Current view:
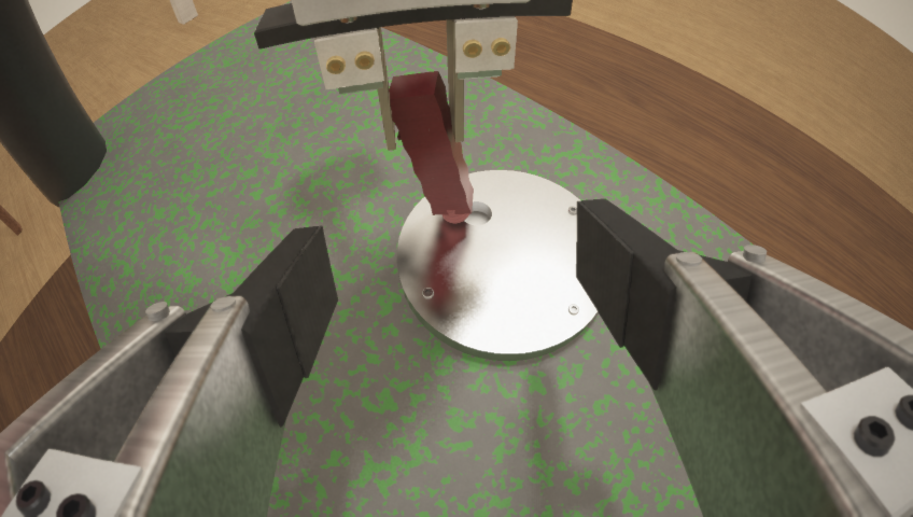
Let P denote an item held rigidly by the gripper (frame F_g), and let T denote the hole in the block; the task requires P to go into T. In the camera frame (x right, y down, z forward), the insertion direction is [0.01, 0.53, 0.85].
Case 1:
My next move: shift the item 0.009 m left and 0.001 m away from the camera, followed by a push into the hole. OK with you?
Not yet. That move goes the wrong way. Swing the item's upper end 10° right and 3° away from the camera, pivoting on its leading end. Shift the item 0.009 m right and 0.001 m away from the camera. Then push it straight in.

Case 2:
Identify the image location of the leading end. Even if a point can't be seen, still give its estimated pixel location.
[456, 211]

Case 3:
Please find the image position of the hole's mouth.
[476, 213]

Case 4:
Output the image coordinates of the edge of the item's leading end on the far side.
[456, 200]

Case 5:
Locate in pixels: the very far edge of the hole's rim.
[476, 201]

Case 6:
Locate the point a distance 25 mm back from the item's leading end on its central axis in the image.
[444, 175]

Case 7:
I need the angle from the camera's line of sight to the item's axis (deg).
37

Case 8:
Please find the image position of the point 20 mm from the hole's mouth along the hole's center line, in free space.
[477, 183]

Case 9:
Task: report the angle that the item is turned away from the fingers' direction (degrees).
11

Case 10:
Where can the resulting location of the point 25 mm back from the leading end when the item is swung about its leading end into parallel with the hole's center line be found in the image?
[455, 172]

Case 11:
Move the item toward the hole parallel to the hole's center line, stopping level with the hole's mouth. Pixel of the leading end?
[456, 215]
